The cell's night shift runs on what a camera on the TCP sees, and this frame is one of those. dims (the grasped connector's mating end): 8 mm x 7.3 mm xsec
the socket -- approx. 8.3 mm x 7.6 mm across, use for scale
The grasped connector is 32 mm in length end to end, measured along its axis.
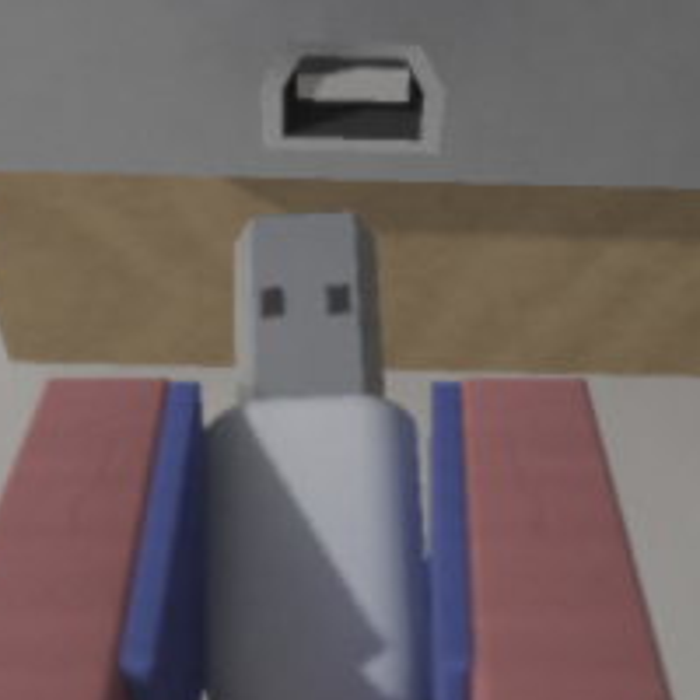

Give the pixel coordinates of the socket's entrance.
x=352, y=99
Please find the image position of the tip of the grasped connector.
x=305, y=245
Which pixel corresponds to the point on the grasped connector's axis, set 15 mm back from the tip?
x=314, y=489
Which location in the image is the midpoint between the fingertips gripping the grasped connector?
x=319, y=480
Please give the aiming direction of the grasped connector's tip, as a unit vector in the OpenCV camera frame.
[-0.06, -0.88, 0.48]
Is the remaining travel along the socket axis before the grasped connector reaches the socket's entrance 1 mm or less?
No
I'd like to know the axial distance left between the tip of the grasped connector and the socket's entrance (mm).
8.3
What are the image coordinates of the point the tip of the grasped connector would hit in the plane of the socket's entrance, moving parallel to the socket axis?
x=309, y=128
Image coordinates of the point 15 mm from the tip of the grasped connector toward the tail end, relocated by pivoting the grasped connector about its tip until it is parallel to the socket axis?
x=297, y=485
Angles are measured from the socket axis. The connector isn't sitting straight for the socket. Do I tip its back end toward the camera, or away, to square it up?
Toward
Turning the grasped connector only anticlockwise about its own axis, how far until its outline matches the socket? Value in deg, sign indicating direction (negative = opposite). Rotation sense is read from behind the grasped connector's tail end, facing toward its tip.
-3
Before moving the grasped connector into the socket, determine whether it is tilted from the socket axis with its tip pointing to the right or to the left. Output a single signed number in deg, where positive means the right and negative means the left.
-3
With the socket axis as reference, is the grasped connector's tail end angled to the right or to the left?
Right
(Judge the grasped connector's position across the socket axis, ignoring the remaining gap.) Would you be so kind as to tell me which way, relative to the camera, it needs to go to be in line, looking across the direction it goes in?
Toward the camera
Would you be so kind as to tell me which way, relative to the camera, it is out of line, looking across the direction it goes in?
Away from the camera
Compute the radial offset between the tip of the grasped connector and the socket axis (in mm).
3.8
